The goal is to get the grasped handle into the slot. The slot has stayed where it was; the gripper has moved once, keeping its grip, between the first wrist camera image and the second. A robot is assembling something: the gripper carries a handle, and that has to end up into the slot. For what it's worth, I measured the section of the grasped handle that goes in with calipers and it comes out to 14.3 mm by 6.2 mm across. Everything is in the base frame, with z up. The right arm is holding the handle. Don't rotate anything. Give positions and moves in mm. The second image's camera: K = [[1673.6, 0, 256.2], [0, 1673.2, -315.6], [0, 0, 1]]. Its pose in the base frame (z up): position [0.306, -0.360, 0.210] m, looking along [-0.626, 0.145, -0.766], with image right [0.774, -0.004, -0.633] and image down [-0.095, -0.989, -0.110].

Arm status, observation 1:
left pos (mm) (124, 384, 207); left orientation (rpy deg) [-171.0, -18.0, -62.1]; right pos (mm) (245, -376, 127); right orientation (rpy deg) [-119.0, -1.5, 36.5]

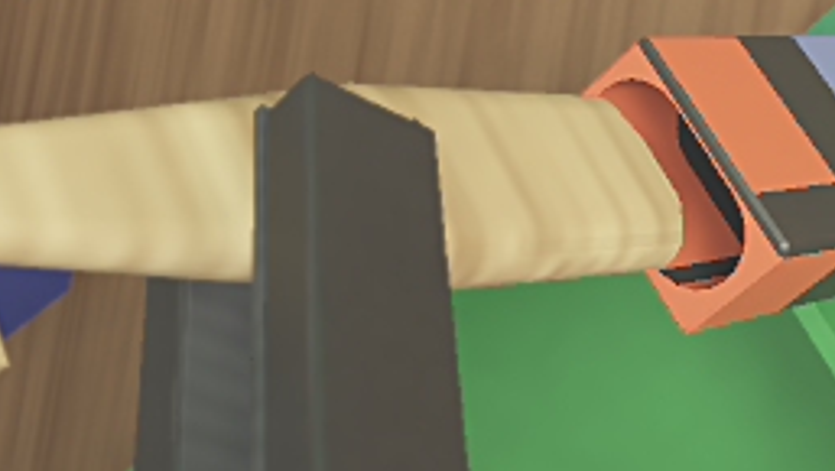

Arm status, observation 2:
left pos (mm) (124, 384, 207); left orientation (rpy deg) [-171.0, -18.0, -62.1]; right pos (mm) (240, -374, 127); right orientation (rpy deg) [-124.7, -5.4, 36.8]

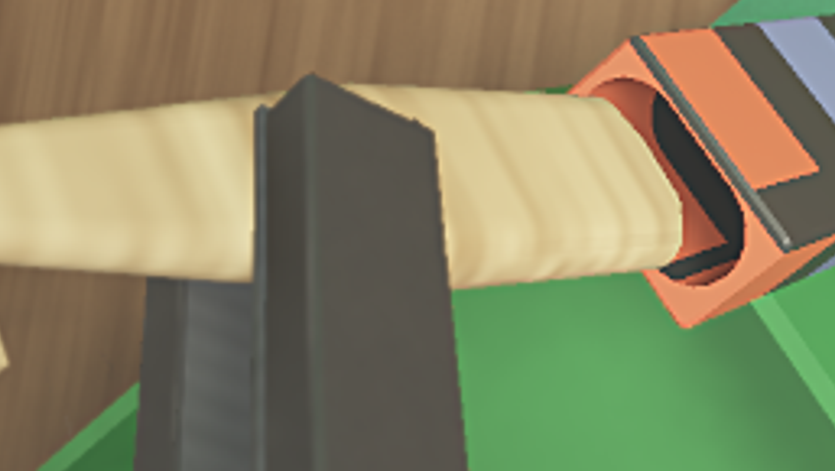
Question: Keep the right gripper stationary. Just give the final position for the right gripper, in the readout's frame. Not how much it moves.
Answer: (240, -374, 127)
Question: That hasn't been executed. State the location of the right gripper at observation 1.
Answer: (245, -376, 127)
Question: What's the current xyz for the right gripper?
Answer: (240, -374, 127)
